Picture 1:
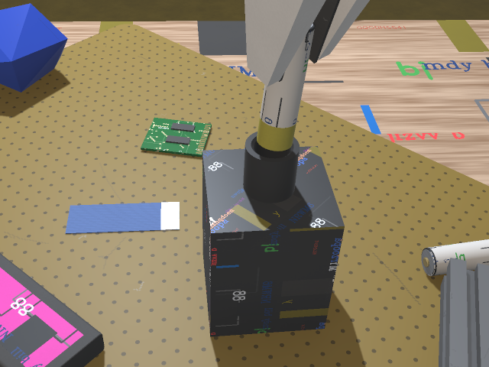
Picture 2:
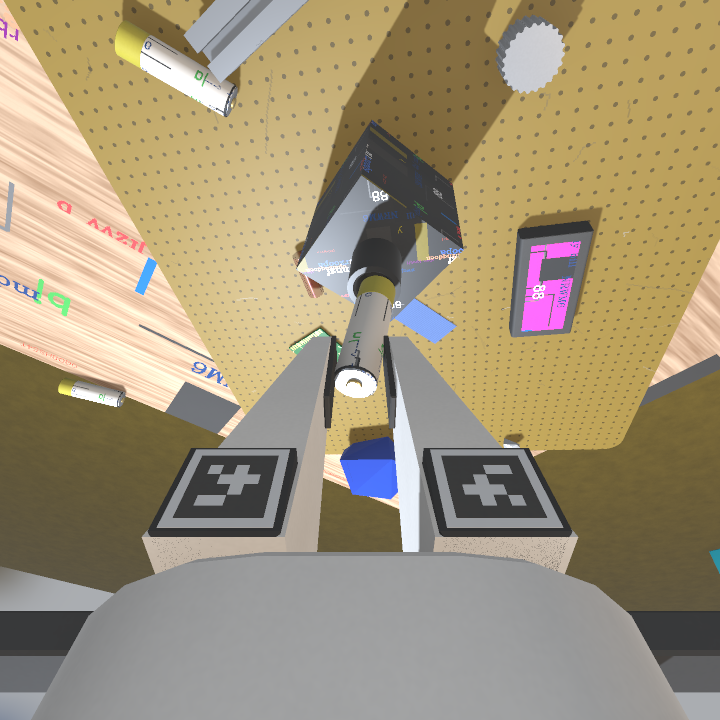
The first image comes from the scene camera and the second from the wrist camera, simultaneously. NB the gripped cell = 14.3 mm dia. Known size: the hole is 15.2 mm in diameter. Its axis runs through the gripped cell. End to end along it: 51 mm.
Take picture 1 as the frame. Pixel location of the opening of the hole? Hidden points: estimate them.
(272, 145)
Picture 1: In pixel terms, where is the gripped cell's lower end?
(274, 141)
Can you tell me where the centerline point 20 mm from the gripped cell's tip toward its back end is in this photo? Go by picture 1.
(282, 97)
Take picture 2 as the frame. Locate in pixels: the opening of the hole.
(373, 289)
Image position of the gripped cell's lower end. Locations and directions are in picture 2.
(377, 290)
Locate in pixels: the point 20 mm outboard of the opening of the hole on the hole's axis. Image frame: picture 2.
(370, 321)
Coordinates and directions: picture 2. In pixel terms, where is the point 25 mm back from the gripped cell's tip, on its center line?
(367, 331)
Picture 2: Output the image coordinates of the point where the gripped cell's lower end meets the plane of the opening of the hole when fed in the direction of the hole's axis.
(378, 284)
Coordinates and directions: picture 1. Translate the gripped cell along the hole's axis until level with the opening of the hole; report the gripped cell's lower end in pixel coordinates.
(273, 149)
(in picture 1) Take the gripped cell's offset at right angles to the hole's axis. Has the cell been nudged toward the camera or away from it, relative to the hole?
Toward it
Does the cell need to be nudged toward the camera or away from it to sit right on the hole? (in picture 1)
Away from it
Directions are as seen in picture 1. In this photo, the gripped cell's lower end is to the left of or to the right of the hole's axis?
right
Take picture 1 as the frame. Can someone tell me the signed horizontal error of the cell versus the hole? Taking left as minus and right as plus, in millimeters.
+0.7 mm
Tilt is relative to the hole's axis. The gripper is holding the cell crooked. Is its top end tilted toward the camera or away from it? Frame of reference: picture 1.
away
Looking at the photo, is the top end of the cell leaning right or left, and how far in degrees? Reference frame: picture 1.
Right, 4°
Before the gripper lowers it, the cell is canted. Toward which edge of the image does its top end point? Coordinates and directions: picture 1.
Right
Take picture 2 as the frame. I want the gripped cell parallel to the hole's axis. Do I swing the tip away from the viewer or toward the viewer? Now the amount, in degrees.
0 degrees
